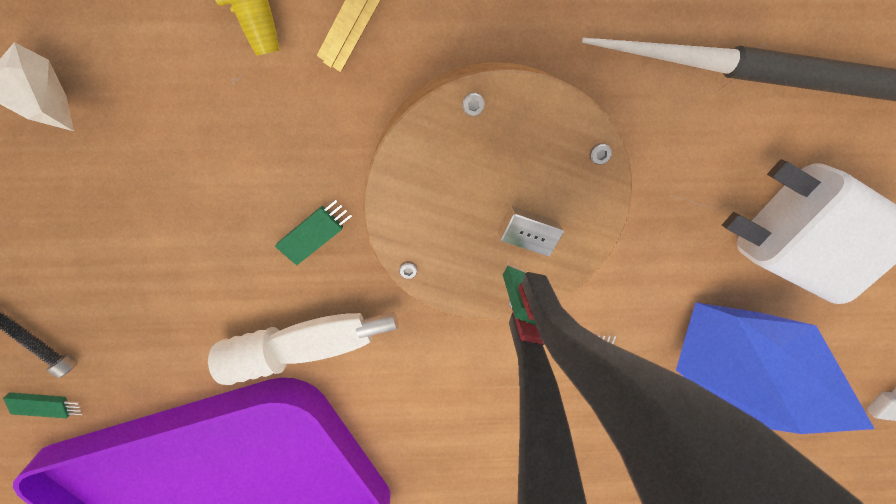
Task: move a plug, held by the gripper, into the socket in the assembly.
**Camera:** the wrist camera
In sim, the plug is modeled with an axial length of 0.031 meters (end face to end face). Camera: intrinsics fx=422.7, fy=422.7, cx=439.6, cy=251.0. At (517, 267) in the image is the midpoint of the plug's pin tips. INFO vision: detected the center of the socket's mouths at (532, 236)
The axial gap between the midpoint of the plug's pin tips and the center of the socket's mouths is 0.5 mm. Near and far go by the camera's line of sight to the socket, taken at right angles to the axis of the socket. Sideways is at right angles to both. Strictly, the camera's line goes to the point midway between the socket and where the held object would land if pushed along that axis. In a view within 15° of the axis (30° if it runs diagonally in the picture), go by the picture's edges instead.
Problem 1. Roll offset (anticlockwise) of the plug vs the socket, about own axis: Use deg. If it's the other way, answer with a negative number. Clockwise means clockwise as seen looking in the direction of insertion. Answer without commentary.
-3

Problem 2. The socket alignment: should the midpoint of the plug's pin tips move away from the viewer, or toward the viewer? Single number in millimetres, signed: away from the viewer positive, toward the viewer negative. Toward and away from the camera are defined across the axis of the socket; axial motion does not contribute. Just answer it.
-8.4

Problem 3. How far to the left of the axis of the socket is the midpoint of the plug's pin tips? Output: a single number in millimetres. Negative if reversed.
8.3

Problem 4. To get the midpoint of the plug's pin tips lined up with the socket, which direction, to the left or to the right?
Right

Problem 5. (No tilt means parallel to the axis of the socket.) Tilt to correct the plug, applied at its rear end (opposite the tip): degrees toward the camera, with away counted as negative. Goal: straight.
-6°

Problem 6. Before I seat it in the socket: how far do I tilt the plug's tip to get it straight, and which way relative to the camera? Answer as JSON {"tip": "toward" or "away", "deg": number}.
{"tip": "toward", "deg": 6}

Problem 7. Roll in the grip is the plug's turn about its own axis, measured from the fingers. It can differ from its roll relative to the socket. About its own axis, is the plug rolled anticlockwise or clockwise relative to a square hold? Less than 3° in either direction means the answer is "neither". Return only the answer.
Clockwise
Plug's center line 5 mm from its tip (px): (519, 274)
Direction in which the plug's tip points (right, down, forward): [0.00, -0.41, 0.91]
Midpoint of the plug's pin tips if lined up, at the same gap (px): (532, 237)
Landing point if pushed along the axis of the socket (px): (517, 266)
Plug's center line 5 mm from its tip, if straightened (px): (520, 275)
